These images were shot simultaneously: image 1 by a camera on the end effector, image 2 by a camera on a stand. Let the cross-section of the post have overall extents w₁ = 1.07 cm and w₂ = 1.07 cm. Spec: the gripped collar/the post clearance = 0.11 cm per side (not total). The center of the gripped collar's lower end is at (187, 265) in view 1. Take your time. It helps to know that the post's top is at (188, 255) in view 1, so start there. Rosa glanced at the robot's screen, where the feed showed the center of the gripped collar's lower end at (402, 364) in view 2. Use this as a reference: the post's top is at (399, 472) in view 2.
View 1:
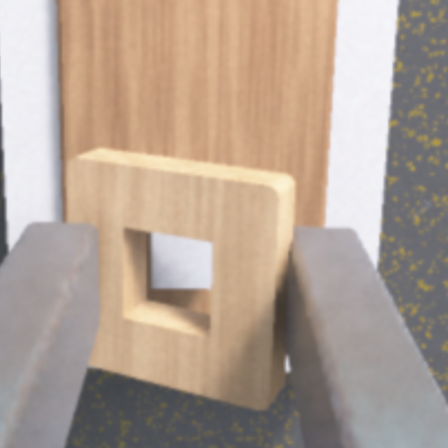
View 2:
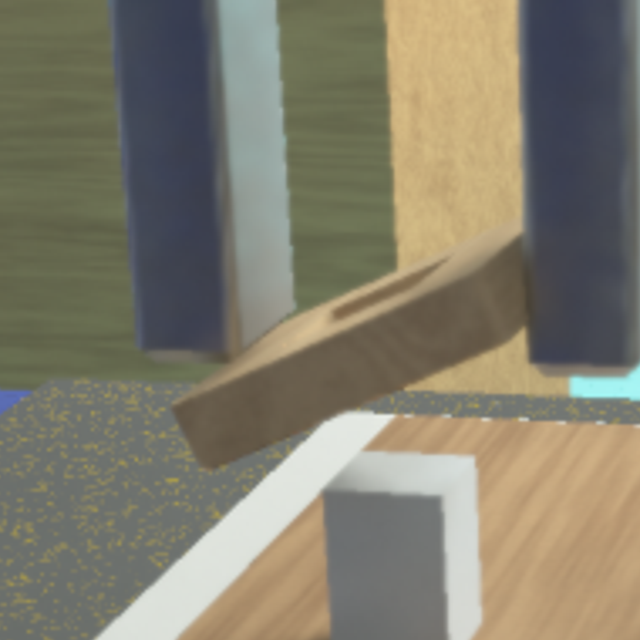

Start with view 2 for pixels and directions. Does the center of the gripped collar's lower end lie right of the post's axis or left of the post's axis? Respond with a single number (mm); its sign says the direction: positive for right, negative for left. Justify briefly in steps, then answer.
Leading end at (402, 364), post at (399, 472)
Gap along the axis ≈ 9.1 mm
Pushed straight on, it lands at (407, 464)
Its miss has a component of 7.8 px right
Scale that way ≈ 11.52 px/mm
Offset = 7.8 / 11.52 = 0.7 mm
Answer: 0.7
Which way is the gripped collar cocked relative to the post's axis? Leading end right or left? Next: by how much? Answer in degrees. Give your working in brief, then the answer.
Leading end at (402, 364)
10 mm back along its center line: (351, 259)
If it were straight, that would be at (397, 250)
The difference has a component of 46.5 px left
At about 11.78 px/mm, that's 46.5 / 11.78 = 3.9 mm
Its back end leans asin(3.9 / 10) = 23° that way, so its leading end points right
Answer: Right, 23 degrees
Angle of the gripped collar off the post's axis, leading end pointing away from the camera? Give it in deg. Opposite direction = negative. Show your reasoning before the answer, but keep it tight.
If it were straight, the gripped collar would be seen about 74° from end-on
It's seen about 83° from end-on
Its back end leans 83 - 74 = 9° away from the camera, so its leading end points toward the camera
Answer: -9
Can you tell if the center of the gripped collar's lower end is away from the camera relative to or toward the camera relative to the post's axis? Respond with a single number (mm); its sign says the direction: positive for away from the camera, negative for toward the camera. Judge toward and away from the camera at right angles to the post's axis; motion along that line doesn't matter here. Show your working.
View 2: leading end at (402, 364), post at (399, 472)
View 1: leading end at (187, 265), post at (188, 255)
Let g be the gap along the axis, d the offset away from view 2's camera, and s the offset to the right in view 2
s ≈ 0.7 mm
In view 2 it looks 9.3 mm out along the axis: 0.95 g + 0.31 d = 9.3
In view 1 it looks 1.4 mm out along the axis: 0.37 g - 0.87 d - 0.32 s = 1.4
Solving: g = 9.1 mm, d = 2.0 mm
Answer: 2.0
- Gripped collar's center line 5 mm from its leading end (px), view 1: (170, 278)
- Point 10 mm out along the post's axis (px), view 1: (186, 282)
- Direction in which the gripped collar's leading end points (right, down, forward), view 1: [0.41, -0.20, 0.89]
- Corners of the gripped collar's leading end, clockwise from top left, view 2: (198, 477), (312, 382), (591, 260), (510, 342)
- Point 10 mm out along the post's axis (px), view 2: (394, 360)
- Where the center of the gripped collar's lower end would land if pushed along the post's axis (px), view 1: (188, 241)
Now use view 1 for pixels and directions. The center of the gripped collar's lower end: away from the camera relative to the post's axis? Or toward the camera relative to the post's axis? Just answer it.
Toward
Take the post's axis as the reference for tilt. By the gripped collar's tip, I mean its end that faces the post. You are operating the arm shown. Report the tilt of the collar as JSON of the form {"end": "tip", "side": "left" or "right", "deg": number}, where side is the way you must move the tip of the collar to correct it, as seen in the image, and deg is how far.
{"end": "tip", "side": "left", "deg": 25}
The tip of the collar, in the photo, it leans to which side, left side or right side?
right
